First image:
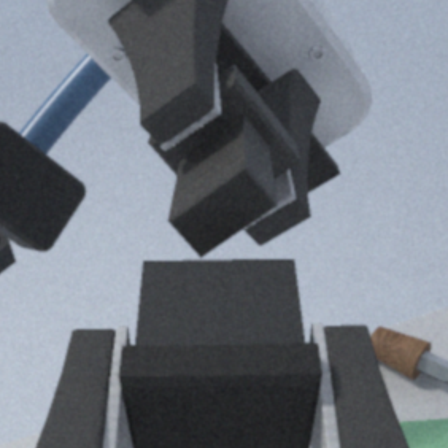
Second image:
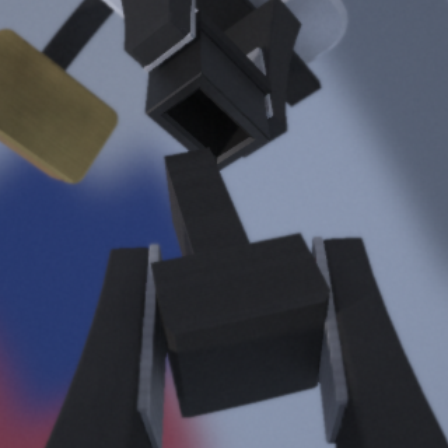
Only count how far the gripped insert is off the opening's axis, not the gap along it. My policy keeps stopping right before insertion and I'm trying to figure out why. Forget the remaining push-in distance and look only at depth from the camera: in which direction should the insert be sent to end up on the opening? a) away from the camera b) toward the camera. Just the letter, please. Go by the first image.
a

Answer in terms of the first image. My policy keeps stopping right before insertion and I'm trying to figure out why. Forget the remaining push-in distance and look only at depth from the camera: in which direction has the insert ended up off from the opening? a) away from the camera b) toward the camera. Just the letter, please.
b

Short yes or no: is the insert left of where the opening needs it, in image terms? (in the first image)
No

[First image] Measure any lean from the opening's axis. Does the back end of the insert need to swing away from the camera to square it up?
No
